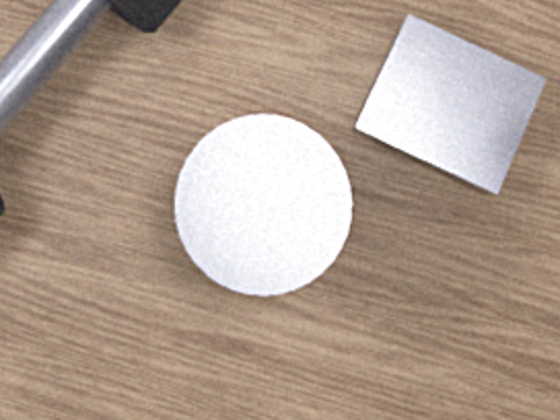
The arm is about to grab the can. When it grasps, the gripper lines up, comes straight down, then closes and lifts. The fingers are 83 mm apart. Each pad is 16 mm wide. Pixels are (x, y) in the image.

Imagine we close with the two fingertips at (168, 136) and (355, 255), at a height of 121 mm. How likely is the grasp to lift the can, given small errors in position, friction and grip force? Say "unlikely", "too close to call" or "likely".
too close to call
